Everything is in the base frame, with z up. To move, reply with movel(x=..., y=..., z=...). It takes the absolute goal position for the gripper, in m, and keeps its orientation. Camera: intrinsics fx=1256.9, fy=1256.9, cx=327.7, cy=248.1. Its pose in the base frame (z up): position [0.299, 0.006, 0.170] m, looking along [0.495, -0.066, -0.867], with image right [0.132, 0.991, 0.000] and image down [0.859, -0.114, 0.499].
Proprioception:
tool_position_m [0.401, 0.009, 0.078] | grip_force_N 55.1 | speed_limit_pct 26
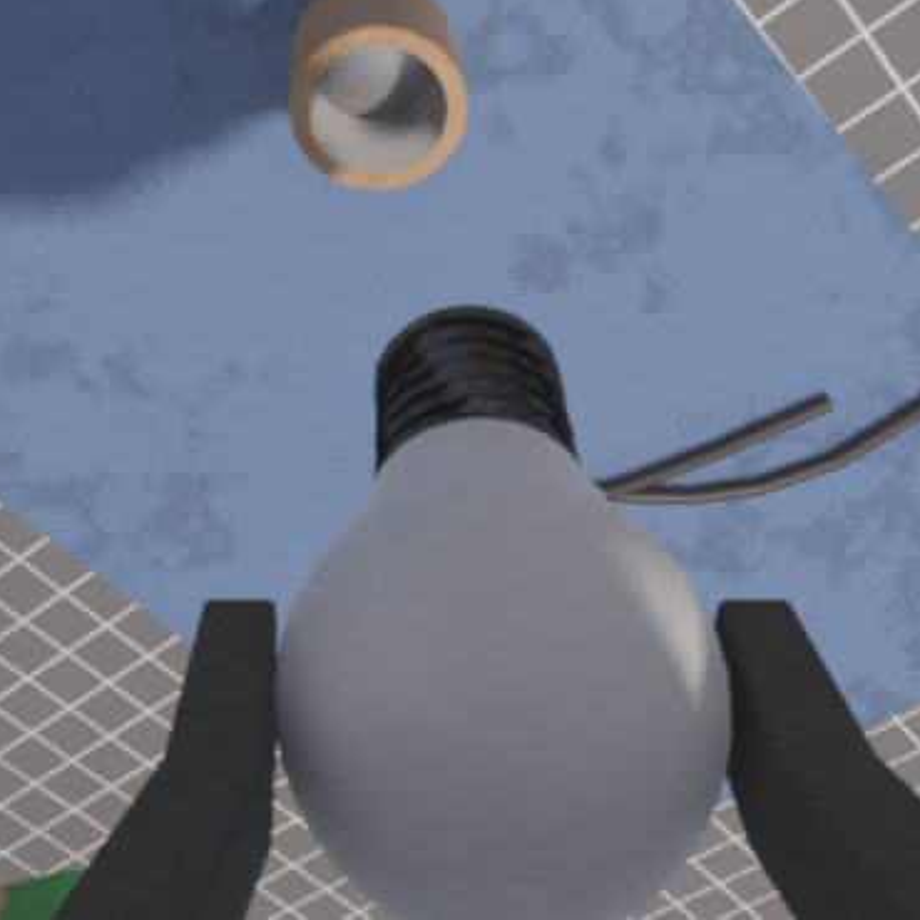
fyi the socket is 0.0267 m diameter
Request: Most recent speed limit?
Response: 26%
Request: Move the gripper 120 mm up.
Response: movel(x=0.401, y=0.009, z=0.198)
